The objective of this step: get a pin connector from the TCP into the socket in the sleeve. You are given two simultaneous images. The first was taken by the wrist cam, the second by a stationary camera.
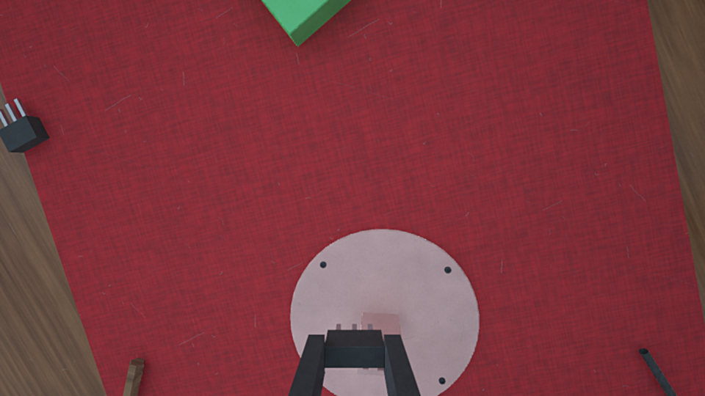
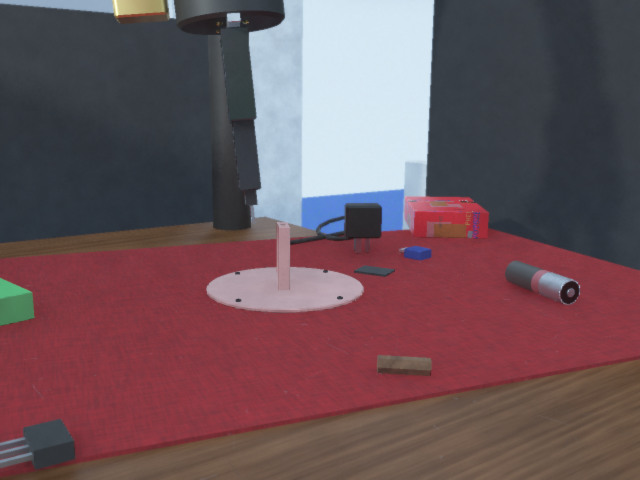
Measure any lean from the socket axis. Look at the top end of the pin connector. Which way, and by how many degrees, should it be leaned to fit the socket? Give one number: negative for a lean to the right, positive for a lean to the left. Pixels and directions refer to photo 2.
-6°
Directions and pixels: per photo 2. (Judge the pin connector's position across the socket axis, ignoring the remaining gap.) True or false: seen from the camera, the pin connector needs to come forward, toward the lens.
False
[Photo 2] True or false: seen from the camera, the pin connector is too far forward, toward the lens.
True
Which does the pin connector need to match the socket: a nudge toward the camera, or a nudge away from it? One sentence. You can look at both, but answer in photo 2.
It needs a nudge away from the camera.
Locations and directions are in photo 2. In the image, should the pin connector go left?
No
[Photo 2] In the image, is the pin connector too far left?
Yes
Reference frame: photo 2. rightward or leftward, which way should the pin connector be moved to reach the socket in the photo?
rightward
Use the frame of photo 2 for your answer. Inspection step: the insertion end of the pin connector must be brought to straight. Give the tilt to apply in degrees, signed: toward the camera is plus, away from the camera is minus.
-4°
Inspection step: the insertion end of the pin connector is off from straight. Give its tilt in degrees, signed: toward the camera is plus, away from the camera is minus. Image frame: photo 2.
4°
